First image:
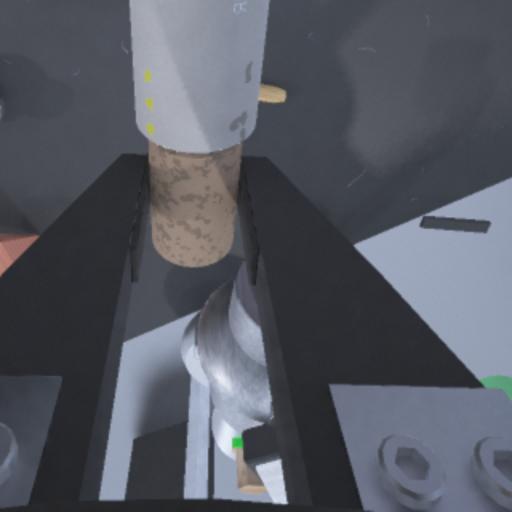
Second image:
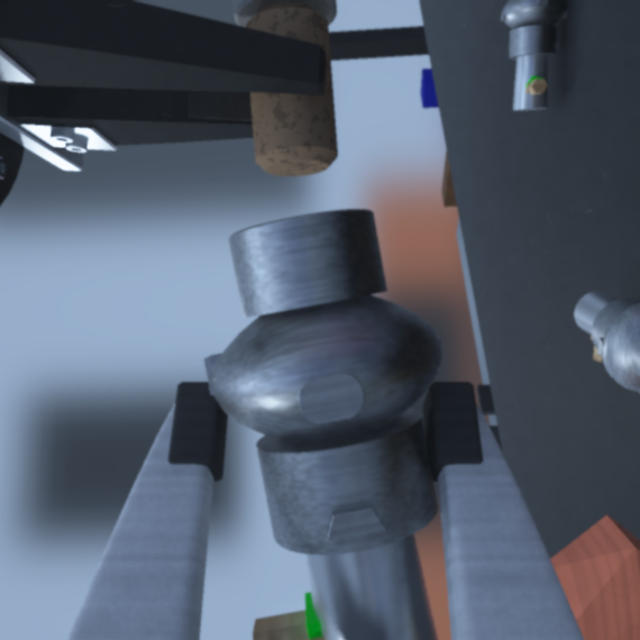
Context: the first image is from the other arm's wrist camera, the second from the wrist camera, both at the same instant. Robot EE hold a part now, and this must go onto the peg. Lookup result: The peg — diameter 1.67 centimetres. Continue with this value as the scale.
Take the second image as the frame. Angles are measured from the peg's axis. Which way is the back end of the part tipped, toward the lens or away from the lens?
Away from the lens
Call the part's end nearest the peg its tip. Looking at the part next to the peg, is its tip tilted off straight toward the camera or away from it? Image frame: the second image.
Its tip is tilted off toward the camera.
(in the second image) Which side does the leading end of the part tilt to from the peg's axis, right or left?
Left
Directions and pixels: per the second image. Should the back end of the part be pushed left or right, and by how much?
Left, 6.2°
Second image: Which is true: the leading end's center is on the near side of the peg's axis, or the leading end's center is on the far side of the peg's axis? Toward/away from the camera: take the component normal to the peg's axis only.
Near side
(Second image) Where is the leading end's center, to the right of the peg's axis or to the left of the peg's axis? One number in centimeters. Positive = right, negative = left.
-0.02
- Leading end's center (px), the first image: [288, 289]
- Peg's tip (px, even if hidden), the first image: [192, 241]
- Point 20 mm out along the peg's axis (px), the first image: [190, 302]
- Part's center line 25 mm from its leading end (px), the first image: [271, 342]
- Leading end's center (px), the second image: [301, 225]
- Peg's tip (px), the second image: [297, 168]
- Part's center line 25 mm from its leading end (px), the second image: [328, 372]
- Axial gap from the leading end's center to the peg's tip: 1.49 cm
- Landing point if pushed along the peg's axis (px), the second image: [294, 135]
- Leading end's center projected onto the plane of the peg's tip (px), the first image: [298, 242]
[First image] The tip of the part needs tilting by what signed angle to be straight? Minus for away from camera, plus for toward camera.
-5.7°
